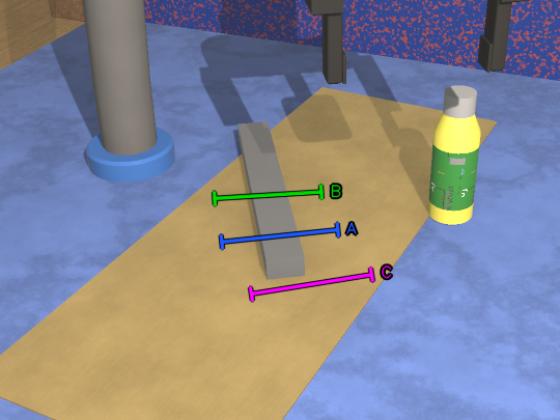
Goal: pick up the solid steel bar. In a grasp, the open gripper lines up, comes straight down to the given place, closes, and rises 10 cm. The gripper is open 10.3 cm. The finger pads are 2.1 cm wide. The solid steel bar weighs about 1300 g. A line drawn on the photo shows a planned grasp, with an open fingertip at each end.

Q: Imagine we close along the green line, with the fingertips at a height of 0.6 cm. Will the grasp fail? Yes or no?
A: No
